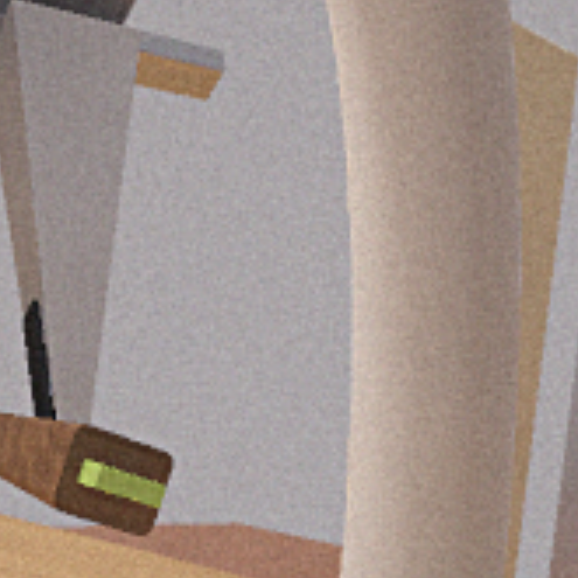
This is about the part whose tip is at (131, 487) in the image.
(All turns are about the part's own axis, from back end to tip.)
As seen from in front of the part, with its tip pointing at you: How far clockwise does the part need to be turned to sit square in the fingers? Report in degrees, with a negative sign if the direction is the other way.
-14

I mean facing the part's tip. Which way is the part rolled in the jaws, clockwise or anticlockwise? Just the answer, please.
Clockwise
